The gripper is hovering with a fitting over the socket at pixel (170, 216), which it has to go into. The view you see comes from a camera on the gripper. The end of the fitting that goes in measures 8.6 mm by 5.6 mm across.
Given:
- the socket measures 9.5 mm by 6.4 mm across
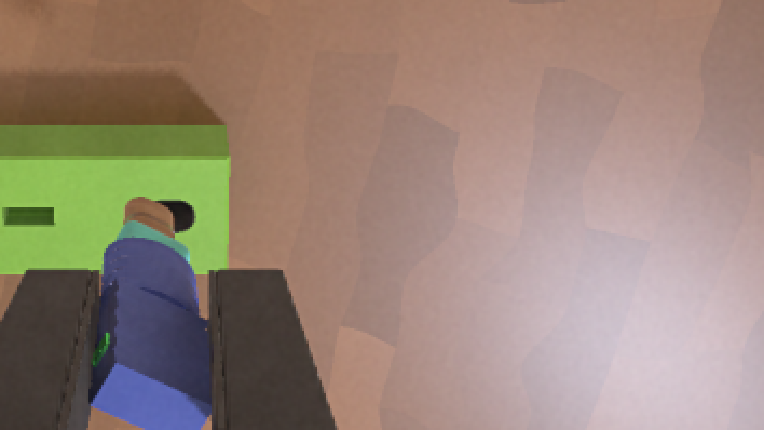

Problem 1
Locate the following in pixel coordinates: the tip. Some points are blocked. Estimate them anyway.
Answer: (148, 215)
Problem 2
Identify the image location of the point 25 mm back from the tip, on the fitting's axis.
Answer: (150, 285)
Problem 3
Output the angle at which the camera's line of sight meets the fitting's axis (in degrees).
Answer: 24.1
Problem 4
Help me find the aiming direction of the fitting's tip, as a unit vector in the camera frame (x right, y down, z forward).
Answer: [-0.04, -0.38, 0.93]
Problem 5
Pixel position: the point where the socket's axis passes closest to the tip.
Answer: (168, 272)
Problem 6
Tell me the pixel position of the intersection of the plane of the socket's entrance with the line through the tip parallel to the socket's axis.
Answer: (152, 164)
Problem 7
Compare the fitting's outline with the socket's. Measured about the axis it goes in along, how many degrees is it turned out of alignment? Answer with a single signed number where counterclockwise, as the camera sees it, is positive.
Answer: -29.0 degrees
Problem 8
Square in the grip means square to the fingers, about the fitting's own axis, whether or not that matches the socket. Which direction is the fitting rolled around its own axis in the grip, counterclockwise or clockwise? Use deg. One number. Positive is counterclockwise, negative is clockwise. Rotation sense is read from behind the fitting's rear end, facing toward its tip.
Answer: -29.0
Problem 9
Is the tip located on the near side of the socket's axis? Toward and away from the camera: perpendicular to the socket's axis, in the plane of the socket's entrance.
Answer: Yes
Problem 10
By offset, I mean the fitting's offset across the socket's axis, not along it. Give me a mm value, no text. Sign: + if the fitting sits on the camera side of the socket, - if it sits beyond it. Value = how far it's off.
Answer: 10
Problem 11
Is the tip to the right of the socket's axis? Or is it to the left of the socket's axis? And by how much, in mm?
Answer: 4 mm left
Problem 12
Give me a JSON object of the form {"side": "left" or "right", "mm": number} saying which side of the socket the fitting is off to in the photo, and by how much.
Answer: {"side": "left", "mm": 4}
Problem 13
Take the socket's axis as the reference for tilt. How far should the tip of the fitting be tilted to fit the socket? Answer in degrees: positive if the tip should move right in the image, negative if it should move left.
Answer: +2.4°
